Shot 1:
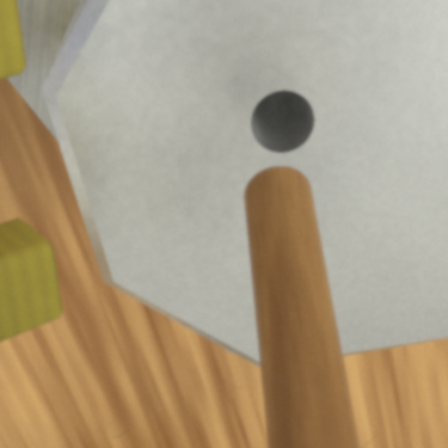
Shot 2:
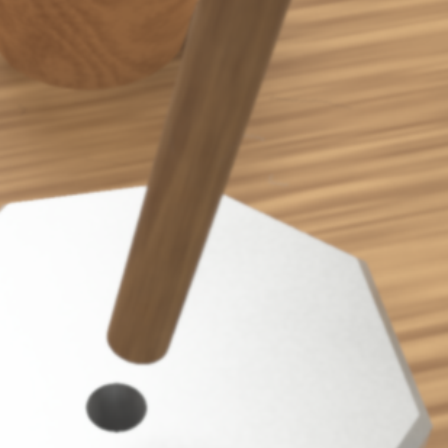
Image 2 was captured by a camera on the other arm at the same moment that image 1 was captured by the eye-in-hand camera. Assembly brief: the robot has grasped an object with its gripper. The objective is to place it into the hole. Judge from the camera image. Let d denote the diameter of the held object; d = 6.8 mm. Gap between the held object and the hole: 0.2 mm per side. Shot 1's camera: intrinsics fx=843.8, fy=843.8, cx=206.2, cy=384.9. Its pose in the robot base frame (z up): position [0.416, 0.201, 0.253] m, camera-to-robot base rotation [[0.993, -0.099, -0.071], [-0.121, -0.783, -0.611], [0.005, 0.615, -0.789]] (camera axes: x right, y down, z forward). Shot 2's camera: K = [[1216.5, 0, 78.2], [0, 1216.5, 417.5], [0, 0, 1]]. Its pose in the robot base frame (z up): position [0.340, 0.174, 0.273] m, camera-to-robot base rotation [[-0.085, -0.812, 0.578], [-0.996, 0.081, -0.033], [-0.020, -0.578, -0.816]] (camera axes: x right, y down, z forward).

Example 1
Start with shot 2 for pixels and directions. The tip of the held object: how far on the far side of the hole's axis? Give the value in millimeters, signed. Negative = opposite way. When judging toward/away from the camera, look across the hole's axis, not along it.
-1
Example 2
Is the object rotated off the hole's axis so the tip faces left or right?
Left
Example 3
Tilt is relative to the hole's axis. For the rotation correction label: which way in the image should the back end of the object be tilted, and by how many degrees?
Left, 10°
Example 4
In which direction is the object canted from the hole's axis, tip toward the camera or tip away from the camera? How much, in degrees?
Toward, 1°
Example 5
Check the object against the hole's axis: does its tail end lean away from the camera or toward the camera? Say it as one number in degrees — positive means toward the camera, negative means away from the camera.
-1
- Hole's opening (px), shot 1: [282, 122]
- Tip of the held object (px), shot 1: [277, 194]
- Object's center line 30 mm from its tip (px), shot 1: [310, 426]
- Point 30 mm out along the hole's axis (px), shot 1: [309, 253]
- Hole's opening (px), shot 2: [116, 407]
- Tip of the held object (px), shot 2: [137, 339]
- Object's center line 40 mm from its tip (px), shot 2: [240, 11]
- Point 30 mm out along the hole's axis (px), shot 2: [118, 220]
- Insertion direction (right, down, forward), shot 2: [0.02, 0.58, 0.82]
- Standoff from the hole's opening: 14 mm
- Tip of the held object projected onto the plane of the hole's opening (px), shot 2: [135, 418]
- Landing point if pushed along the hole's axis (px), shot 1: [268, 141]
